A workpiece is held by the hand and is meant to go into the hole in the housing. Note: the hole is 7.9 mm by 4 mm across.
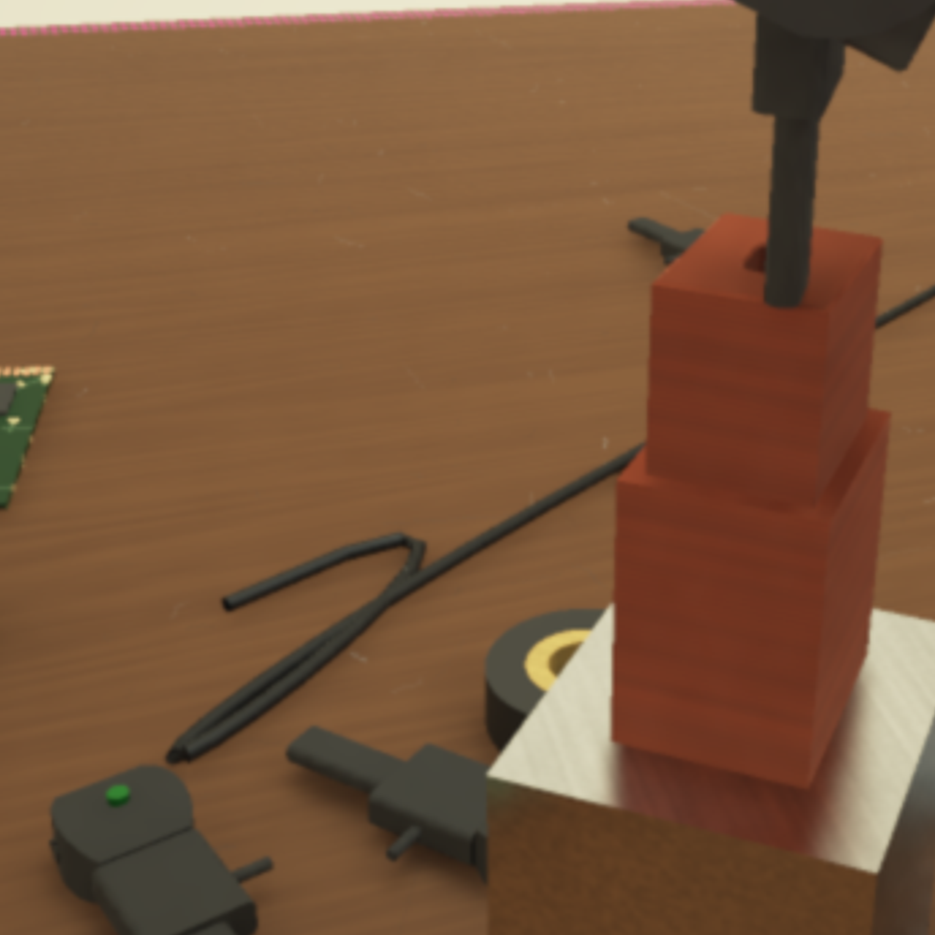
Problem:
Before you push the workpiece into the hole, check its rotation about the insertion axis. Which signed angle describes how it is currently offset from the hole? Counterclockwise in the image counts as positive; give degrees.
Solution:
+7°
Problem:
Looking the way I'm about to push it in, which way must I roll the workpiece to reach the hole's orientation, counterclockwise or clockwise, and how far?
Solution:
Clockwise, 7°.
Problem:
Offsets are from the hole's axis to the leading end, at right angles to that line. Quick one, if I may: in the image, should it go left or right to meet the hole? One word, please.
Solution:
left
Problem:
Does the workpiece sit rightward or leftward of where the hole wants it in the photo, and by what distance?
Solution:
Rightward, 1 mm
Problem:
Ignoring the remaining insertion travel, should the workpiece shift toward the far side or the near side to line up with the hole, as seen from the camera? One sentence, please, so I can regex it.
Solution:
It should shift toward the far side.
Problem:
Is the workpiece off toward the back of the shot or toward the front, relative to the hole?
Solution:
Toward the front
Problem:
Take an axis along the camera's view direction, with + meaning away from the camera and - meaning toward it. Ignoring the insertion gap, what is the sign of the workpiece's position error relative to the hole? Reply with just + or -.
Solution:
-
